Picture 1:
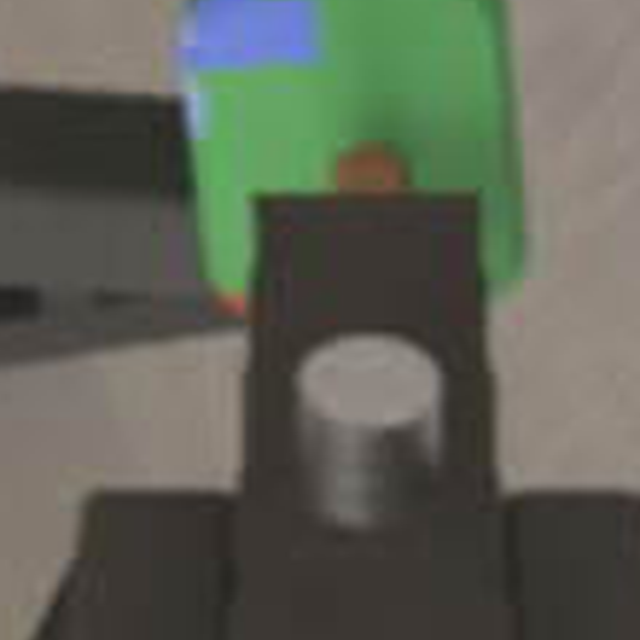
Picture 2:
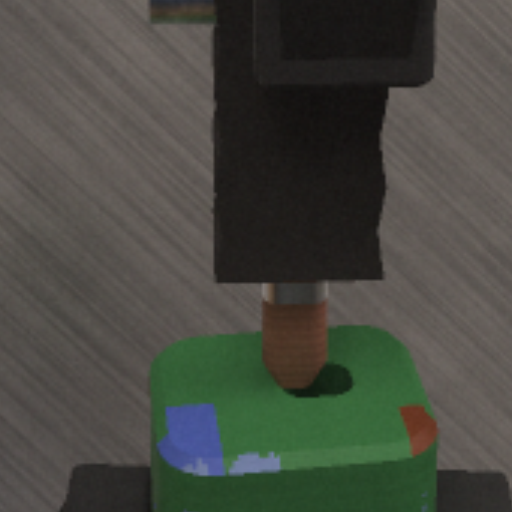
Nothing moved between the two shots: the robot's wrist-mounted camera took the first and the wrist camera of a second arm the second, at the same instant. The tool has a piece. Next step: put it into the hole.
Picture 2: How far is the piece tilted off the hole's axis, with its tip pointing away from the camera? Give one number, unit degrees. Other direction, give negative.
0
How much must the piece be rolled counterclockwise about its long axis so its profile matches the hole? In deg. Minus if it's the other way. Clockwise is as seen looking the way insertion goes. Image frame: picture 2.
+5
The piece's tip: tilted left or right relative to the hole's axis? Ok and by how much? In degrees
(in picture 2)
0 degrees
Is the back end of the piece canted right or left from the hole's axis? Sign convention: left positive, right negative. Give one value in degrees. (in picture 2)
0
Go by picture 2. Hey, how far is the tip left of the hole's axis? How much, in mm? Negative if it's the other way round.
+1.5
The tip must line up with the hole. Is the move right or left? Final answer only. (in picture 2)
right
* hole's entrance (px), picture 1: (371, 192)
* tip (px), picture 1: (366, 165)
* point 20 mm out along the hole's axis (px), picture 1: (373, 487)
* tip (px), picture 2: (293, 380)
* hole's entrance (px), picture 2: (316, 380)
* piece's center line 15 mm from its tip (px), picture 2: (295, 171)
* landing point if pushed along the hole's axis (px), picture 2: (293, 382)
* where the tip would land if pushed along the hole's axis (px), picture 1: (366, 163)
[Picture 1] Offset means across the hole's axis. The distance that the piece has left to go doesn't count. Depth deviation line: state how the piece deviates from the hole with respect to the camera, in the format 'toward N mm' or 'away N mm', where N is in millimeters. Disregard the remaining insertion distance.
toward 1.5 mm
